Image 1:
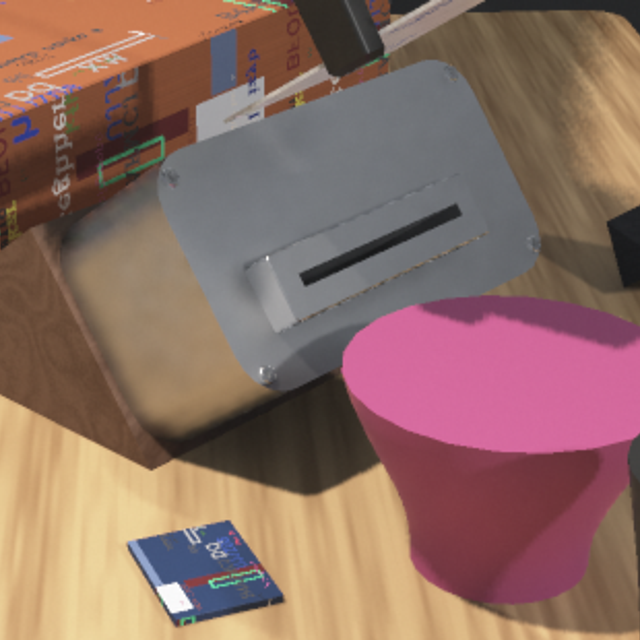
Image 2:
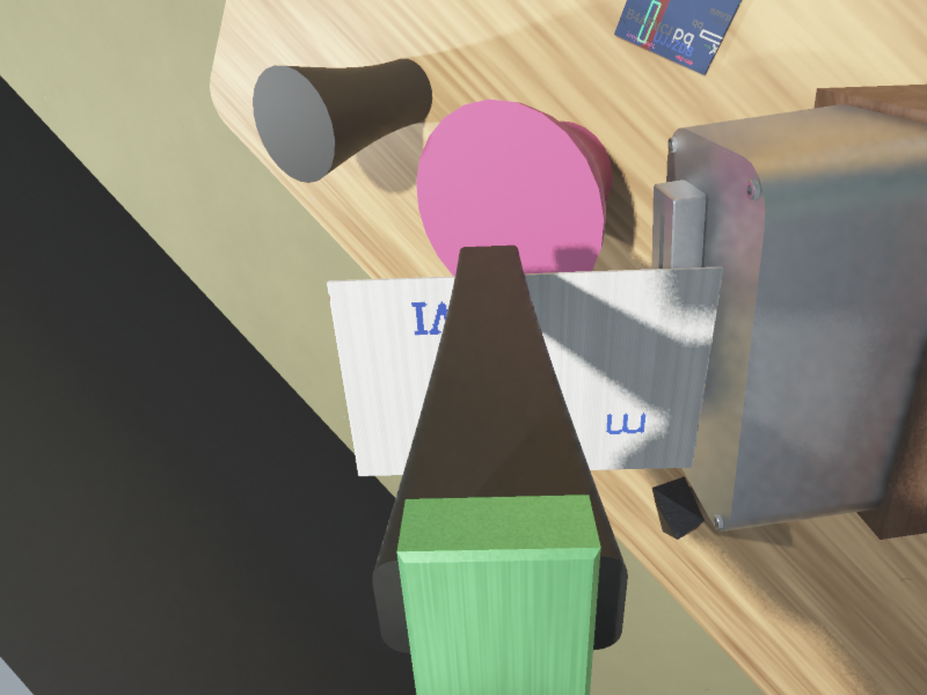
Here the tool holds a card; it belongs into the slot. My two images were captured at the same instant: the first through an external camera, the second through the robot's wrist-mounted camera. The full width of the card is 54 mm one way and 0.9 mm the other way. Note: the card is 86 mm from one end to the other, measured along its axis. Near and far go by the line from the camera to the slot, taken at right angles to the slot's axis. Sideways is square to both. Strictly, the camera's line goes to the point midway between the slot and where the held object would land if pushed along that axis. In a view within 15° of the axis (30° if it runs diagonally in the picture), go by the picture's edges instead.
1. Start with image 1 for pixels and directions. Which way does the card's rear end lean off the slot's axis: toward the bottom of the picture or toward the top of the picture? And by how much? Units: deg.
down, 4°
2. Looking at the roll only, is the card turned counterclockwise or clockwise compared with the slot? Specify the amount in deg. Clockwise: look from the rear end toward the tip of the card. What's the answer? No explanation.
counterclockwise, 2°
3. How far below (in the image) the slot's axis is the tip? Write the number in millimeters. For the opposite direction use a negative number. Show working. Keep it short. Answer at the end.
Tip at (310, 85), slot at (384, 243)
Gap along the axis ≈ 2.5 mm
Pushed straight in, it lands at (303, 89)
Its miss has a component of 173.0 px toward the top of the picture
Scale that way ≈ 4.39 px/mm
Offset = 173.0 / 4.39 = 39.4 mm
Answer: -39.4
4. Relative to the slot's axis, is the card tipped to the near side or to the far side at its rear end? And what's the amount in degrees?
near side, 5°
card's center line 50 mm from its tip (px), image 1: (451, 5)
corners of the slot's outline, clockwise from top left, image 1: (298, 273), (456, 202), (462, 215), (305, 287)
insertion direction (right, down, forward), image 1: [-0.56, 0.24, 0.79]
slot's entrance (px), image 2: (659, 307)
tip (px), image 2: (706, 375)
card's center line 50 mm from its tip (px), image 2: (494, 381)
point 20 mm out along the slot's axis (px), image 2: (592, 317)
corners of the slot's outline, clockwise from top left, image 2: (660, 212), (664, 216), (659, 389), (655, 383)
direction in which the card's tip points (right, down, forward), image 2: [1.00, -0.03, -0.03]
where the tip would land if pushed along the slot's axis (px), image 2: (716, 374)
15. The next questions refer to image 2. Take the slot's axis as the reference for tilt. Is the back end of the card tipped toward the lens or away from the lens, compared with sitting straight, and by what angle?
Away from the lens, 2°
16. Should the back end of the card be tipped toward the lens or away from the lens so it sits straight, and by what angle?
Toward the lens, 2°
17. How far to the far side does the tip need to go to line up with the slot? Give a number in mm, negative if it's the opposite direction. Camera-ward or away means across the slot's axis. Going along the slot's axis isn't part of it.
34.4
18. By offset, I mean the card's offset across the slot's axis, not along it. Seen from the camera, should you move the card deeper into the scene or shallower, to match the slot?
Deeper
